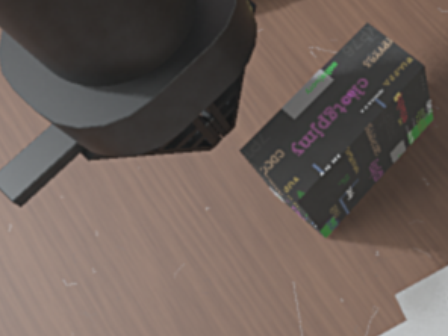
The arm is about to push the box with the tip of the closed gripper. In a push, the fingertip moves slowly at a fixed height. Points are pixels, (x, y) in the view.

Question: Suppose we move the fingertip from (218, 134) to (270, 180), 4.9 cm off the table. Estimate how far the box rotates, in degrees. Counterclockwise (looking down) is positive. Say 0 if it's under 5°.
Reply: 20
